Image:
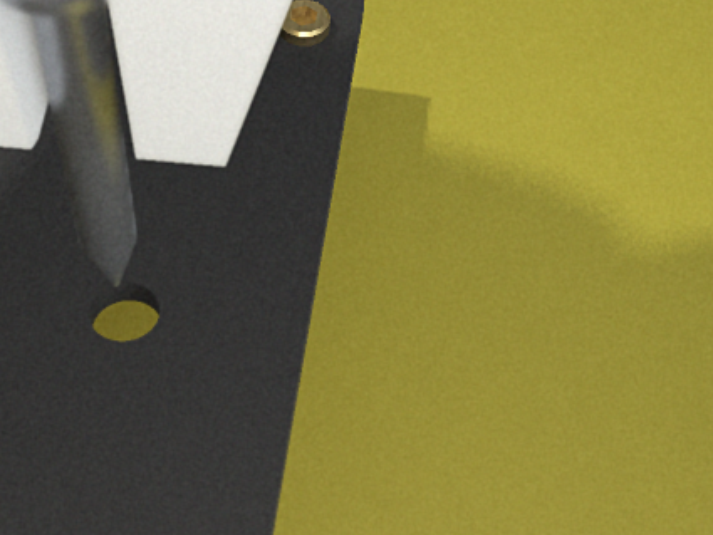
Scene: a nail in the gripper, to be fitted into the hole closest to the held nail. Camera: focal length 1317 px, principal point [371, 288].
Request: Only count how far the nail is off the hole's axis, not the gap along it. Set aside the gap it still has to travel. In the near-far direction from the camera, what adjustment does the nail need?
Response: Move it farther from the camera.
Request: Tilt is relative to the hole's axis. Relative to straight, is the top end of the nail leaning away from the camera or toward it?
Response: It leans 2.8 degrees toward the camera.
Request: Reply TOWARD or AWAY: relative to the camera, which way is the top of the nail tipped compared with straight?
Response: TOWARD
